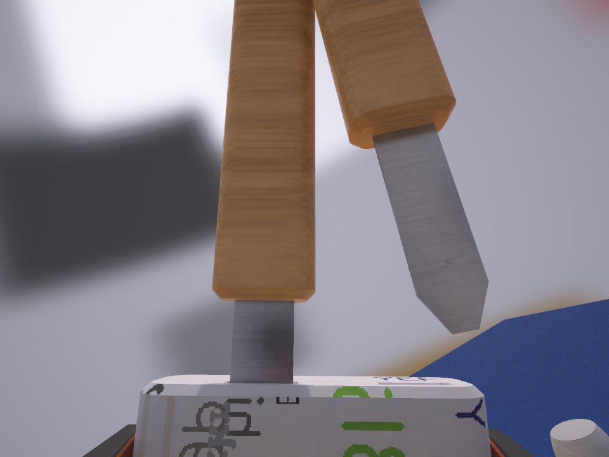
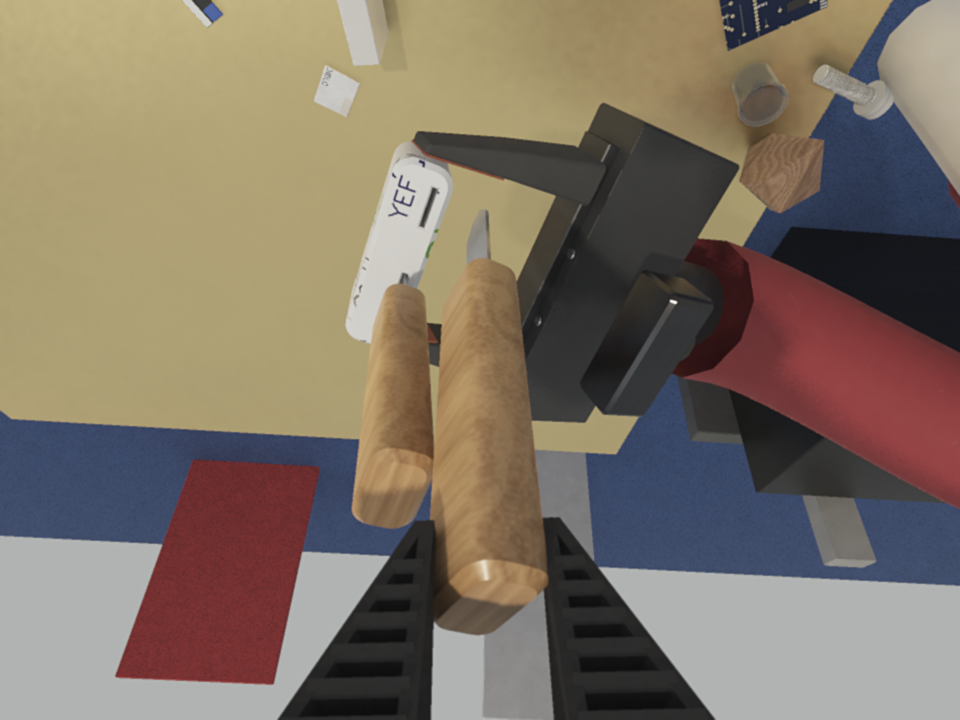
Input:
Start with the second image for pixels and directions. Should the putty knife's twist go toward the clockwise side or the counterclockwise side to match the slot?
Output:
counterclockwise

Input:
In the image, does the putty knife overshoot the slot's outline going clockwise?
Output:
Yes.

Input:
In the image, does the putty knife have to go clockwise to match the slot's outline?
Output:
No.

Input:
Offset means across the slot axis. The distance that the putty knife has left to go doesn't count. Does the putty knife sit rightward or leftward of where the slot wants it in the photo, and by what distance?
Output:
Rightward, 15.5 mm

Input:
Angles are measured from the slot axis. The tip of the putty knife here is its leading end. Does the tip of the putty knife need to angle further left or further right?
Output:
Further left

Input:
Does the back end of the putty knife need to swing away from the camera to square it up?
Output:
No

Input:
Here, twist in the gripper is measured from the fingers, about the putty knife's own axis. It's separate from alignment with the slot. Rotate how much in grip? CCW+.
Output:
+27.7°

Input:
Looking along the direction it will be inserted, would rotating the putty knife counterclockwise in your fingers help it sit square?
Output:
Yes

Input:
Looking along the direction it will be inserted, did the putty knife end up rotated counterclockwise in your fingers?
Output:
No
